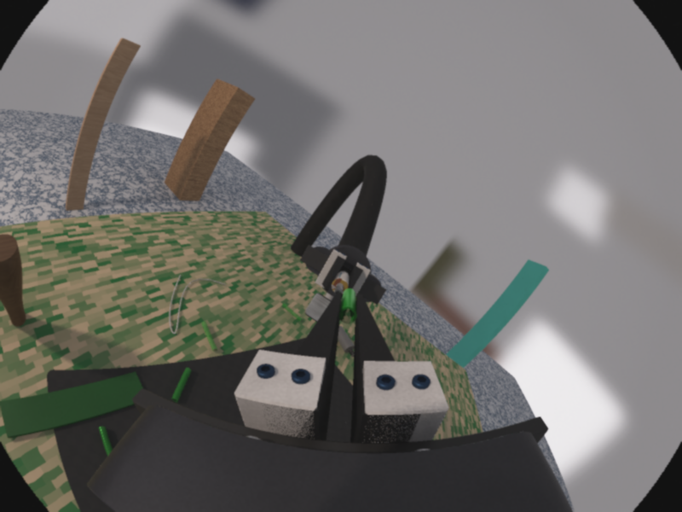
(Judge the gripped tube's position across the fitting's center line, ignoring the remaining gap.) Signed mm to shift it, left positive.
8.0 mm
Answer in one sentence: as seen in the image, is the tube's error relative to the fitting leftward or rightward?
Its error is rightward.
